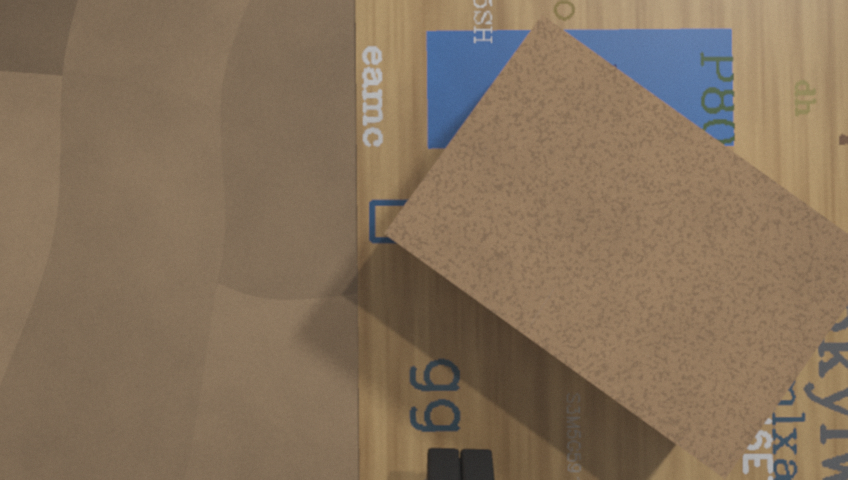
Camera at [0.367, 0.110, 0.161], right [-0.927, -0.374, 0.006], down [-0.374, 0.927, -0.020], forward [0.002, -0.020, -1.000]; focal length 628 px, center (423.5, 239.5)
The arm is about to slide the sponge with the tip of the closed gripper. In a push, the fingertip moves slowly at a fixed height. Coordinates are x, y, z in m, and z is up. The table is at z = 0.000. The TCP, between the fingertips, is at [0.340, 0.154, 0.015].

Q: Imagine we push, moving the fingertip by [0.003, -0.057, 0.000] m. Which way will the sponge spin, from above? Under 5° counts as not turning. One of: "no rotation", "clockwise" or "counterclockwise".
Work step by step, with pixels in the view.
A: The push goes from [457, 474] to [537, 240].
In the view, it goes mostly up.
The center of mass is at [614, 246].
The push's line passes left of the center of mass.
Pushing up, left of the center of mass, turns it clockwise.
Answer: clockwise

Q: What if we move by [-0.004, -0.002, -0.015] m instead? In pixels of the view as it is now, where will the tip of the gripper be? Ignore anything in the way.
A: [470, 453]
